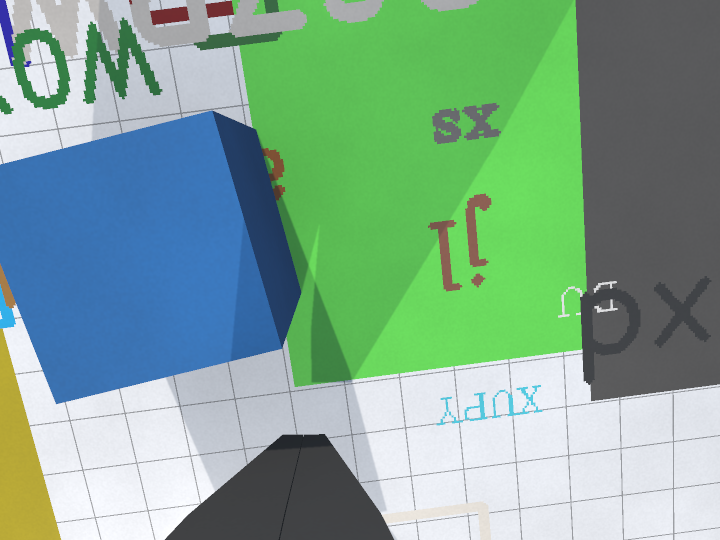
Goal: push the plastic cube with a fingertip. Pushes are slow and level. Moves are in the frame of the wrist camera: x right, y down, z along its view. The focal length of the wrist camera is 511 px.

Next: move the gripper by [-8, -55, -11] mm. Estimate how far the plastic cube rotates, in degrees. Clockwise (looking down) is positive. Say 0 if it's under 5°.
-36

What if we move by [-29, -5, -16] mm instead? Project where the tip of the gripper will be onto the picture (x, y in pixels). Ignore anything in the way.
[170, 463]

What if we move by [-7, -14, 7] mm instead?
[282, 397]

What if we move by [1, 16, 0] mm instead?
[308, 520]
